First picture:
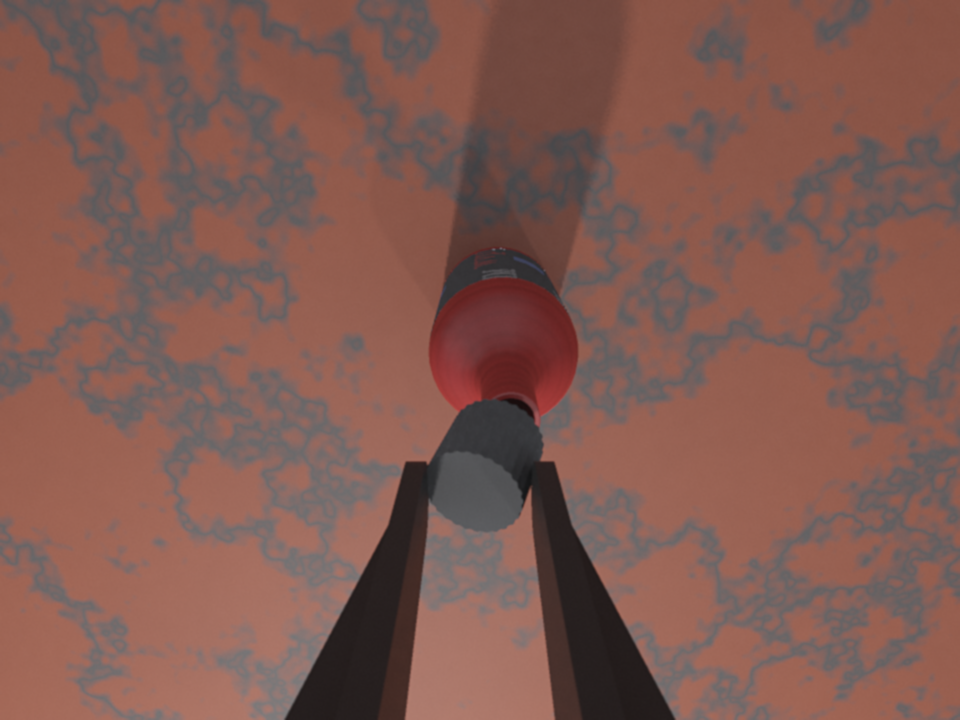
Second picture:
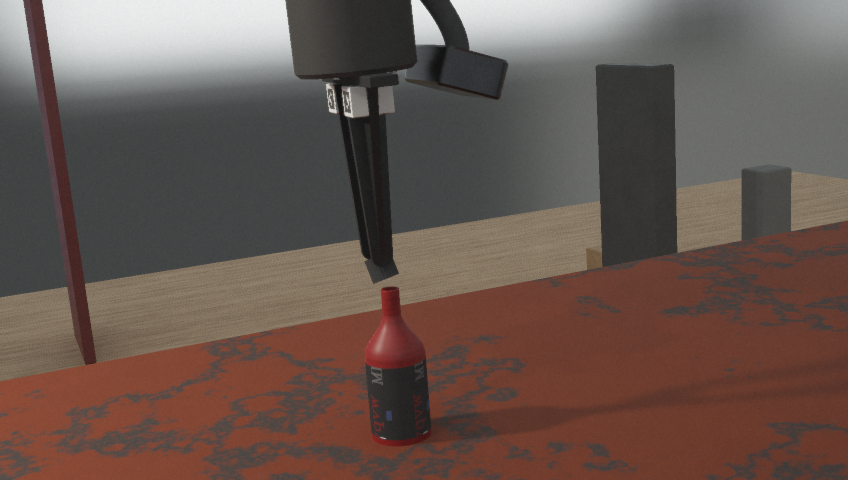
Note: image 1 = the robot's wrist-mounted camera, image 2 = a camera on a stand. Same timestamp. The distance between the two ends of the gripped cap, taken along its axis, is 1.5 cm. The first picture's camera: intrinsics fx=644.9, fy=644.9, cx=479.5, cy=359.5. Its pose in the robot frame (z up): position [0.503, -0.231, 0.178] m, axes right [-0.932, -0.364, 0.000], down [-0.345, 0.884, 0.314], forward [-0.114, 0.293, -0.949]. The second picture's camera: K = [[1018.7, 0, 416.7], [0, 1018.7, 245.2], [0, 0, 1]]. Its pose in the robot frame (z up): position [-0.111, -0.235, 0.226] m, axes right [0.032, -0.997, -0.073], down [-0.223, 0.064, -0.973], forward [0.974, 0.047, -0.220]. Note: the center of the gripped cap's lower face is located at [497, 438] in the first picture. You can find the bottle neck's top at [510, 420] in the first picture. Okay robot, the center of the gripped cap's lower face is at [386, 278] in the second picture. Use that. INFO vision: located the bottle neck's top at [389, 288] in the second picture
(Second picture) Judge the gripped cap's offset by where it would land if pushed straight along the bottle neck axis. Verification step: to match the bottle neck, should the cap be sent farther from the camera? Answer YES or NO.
NO
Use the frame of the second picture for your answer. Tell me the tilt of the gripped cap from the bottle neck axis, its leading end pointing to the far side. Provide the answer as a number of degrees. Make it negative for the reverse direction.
-13.7
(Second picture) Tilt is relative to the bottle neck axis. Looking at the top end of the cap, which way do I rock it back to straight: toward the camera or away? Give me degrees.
Toward the camera, 13.7°
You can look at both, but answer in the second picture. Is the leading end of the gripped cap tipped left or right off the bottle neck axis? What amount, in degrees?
17.2 degrees right
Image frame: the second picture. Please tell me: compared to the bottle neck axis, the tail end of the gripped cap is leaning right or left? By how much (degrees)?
17.2 degrees left
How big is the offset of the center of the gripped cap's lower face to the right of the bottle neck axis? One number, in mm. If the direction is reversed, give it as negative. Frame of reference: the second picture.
-1.6
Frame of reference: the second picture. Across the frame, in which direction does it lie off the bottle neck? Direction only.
left
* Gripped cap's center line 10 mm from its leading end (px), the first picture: [481, 474]
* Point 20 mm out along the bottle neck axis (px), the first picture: [516, 472]
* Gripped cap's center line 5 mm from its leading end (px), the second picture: [383, 271]
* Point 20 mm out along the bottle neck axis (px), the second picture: [387, 256]
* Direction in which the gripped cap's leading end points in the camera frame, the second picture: [0.37, 0.93, -0.01]
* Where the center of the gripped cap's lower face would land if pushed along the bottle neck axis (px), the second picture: [387, 287]
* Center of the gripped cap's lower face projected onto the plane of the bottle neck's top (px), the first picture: [497, 425]
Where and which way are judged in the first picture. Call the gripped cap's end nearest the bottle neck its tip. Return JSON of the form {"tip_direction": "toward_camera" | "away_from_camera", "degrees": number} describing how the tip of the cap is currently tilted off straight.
{"tip_direction": "toward_camera", "degrees": 11.6}
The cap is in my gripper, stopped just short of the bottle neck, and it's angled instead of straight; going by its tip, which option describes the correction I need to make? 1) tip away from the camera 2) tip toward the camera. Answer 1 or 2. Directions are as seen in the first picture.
1
